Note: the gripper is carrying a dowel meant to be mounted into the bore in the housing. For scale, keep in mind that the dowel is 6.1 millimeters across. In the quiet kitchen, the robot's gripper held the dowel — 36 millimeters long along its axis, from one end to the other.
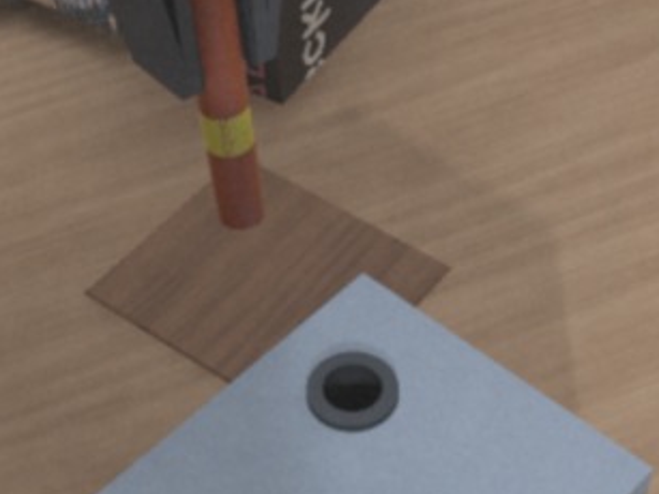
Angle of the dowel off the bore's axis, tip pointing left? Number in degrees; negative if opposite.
-2.2

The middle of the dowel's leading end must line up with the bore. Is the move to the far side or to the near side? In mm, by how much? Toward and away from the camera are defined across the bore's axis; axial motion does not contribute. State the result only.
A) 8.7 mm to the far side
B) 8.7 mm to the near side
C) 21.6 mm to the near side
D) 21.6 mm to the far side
C
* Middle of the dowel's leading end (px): (241, 212)
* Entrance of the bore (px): (352, 387)
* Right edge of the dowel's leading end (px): (265, 210)
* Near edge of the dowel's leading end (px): (242, 230)
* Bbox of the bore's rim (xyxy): [322, 363, 382, 412]
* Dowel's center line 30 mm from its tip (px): (210, 25)
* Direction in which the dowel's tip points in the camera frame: [0.06, 0.63, 0.77]
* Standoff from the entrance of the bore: 9.9 mm
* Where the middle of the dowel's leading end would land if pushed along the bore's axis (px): (247, 264)
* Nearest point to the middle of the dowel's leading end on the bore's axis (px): (350, 337)
